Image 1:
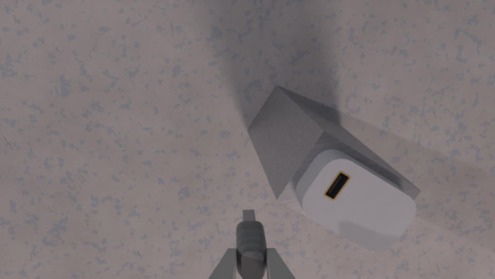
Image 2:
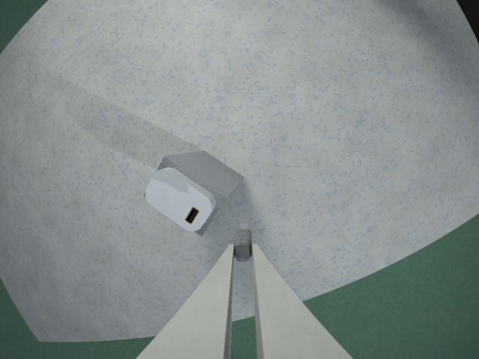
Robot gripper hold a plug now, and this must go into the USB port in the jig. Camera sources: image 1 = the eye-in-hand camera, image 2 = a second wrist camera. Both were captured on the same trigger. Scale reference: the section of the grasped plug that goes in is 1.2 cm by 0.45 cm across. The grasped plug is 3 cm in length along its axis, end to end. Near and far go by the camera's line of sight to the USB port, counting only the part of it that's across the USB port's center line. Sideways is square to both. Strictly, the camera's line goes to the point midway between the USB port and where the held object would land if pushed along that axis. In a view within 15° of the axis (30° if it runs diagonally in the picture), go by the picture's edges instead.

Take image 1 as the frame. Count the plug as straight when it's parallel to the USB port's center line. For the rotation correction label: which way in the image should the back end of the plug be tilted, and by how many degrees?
Right, 3°
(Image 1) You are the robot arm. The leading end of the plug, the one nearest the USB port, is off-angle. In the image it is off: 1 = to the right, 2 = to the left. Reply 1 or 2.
1
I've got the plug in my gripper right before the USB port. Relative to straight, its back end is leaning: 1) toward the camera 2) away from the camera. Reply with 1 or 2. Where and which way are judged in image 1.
1
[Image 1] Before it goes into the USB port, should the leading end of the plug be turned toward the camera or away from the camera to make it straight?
toward
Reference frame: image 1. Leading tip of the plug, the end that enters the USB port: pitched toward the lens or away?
Away
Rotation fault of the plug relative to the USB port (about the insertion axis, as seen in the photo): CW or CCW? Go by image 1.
CCW
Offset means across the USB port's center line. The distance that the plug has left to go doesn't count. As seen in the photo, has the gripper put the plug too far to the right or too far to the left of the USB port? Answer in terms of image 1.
It has put it too far to the left.
